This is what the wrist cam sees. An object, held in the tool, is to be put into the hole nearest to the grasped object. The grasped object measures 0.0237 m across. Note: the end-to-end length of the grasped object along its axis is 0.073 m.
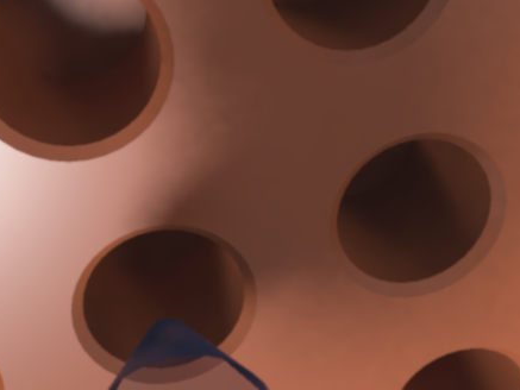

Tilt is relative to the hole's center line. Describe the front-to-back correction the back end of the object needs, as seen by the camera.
Leaning away from the camera
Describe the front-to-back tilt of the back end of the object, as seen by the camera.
Leaning toward the camera
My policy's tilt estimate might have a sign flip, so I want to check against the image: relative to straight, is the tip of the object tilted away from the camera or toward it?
The tip is tilted away from the camera.
